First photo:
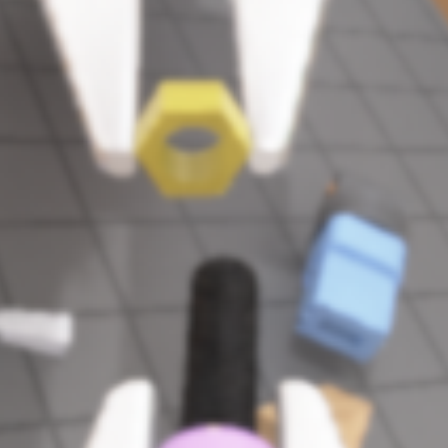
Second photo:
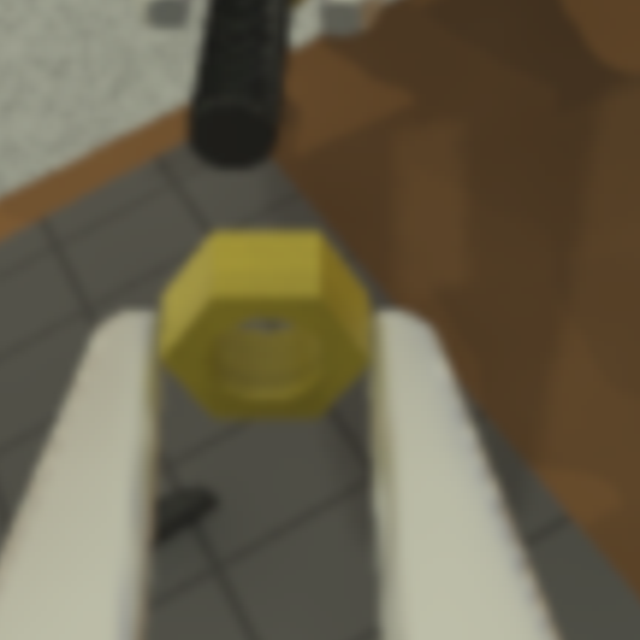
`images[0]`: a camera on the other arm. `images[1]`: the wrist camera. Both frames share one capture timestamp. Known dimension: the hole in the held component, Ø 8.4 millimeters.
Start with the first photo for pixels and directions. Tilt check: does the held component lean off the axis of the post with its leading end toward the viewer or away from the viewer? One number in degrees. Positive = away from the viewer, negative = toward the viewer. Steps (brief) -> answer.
Leading end at [193, 154]
10 mm back along its center line: [191, 113]
If it were straight, that would be at [196, 110]
The difference has a component of 3.9 px away from the viewer
At about 6.38 px/mm, that's 3.9 / 6.38 = 0.6 mm
Its tail end leans asin(0.6 / 10) = 3° that way, so its leading end points toward the viewer
Answer: -3
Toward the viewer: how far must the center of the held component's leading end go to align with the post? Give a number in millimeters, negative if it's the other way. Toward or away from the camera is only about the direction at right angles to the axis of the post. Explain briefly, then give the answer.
The first photo: leading end at [193, 154], post at [224, 280]
The second photo: leading end at [266, 291], post at [231, 137]
Let g be the gap along the axis, d the offset away from the first photo's camera, and s the offset to the right in the first photo
s ≈ -4.6 mm
In the first photo it looks 15.5 mm out along the axis: 0.66 g - 0.75 d - 0.02 s = 15.5
In the second photo it looks 10.8 mm out along the axis: 0.61 g + 0.78 d + 0.13 s = 10.8
Solving: g = 21.2 mm, d = -1.9 mm
Answer: -1.9
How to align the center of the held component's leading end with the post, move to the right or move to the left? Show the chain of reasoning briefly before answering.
Leading end at [193, 154], post at [224, 280]
Gap along the axis ≈ 21.2 mm
Pushed straight on, it lands at [184, 265]
Its miss has a component of 41.0 px to the left
Scale that way ≈ 8.86 px/mm
Offset = 41.0 / 8.86 = 4.6 mm
Answer: Right
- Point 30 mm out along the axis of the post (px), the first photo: [230, 129]
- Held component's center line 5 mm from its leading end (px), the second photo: [266, 342]
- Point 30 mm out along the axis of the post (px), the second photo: [191, 395]
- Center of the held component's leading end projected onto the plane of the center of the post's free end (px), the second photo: [285, 119]
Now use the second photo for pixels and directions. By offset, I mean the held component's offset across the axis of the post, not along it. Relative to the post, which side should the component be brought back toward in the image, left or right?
Left
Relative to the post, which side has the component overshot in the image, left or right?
Right
